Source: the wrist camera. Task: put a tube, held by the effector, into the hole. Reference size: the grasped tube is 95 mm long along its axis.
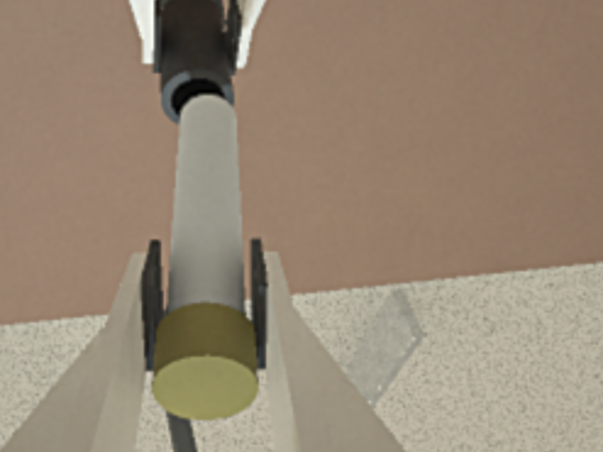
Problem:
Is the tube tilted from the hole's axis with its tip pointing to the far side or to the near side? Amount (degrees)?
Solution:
Far side, 9 degrees

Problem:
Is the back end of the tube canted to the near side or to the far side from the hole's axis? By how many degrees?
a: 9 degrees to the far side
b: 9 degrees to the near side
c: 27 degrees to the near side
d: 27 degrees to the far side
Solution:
b

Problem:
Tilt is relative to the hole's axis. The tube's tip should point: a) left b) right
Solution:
a

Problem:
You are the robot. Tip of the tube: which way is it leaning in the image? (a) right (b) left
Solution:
a

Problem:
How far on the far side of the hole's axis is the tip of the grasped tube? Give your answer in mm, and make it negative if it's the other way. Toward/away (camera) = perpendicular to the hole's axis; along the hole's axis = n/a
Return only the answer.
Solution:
-5

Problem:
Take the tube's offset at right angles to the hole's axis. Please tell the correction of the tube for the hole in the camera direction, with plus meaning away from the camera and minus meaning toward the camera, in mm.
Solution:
+5 mm

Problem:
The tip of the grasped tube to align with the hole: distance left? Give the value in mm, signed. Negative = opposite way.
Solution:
+3

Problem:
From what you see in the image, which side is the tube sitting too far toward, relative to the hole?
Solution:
The right

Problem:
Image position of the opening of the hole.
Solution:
(197, 100)

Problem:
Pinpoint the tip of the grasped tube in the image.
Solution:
(208, 118)

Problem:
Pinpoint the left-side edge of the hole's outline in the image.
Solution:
(170, 103)

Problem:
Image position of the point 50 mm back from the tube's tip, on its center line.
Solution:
(207, 229)

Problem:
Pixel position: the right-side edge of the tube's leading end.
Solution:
(233, 116)

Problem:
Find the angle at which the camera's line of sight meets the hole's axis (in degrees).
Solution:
39 degrees

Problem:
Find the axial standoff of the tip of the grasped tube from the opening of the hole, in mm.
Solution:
15 mm

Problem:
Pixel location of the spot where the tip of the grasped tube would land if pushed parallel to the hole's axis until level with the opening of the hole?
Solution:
(204, 87)
